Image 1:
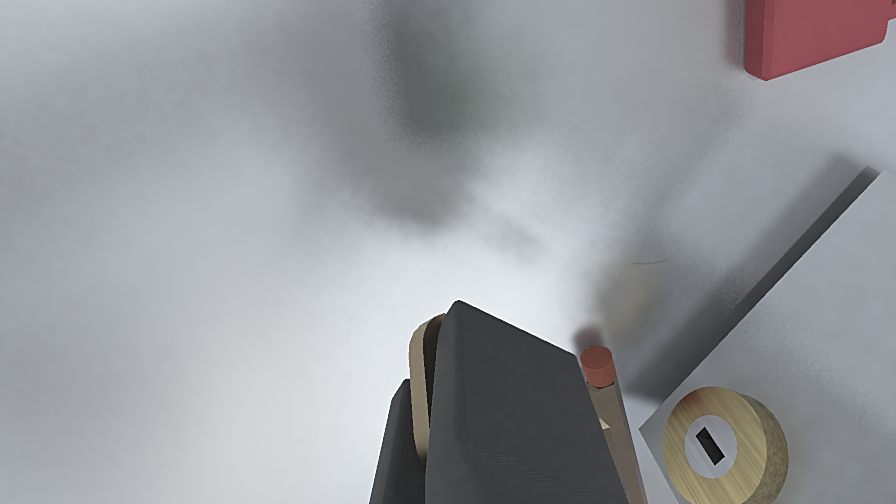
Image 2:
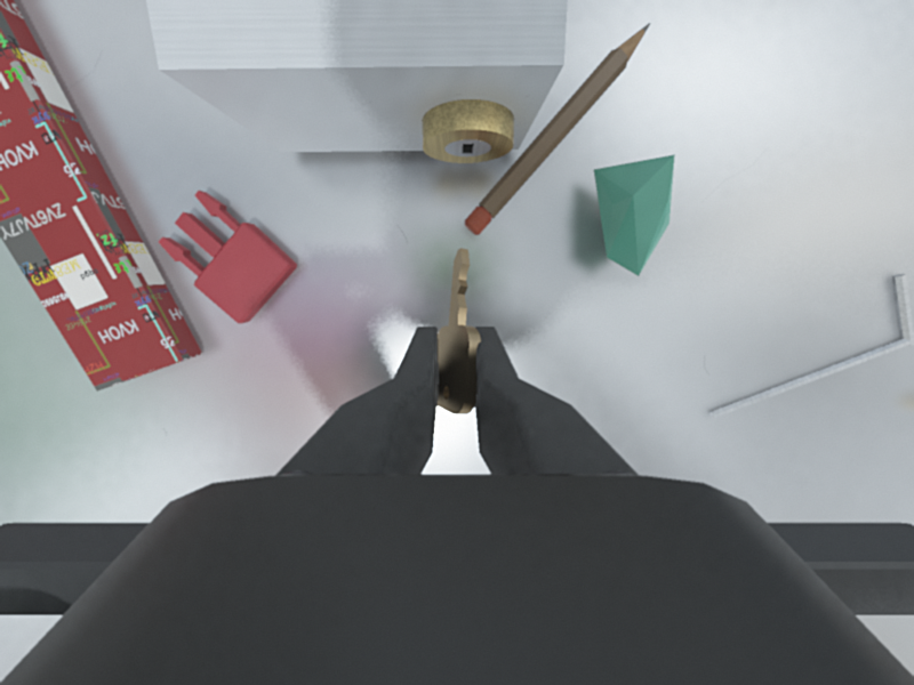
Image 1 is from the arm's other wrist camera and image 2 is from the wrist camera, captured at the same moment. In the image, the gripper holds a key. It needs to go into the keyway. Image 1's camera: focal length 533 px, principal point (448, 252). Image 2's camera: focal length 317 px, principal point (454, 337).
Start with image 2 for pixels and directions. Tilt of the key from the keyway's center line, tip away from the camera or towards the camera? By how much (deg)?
15.0° away
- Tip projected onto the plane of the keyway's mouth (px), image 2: (462, 148)
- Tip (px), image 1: (616, 414)
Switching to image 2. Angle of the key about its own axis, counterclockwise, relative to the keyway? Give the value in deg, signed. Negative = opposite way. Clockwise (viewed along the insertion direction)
-24.2
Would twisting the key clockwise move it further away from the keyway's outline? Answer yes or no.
Yes
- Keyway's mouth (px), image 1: (709, 445)
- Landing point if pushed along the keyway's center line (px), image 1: (715, 443)
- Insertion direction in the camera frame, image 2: [-0.01, -0.98, -0.21]
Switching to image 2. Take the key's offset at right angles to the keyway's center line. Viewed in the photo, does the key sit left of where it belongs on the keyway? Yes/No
Yes
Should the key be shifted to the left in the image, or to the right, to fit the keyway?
It should be shifted to the right.
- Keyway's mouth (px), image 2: (467, 148)
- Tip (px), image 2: (463, 249)
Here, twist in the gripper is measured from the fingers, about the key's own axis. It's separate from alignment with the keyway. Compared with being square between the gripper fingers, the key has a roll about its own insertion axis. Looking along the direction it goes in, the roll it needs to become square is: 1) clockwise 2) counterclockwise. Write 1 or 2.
2
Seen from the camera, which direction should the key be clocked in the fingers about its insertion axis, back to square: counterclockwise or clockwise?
counterclockwise
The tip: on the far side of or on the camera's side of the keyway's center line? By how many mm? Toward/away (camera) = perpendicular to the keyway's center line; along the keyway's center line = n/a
0.5 mm to the camera's side
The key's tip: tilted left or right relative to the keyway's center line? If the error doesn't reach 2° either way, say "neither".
Right
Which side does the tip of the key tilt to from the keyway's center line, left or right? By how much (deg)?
4.7° right
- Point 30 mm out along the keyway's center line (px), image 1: (601, 415)
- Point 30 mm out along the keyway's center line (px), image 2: (468, 257)
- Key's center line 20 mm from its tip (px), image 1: (549, 406)
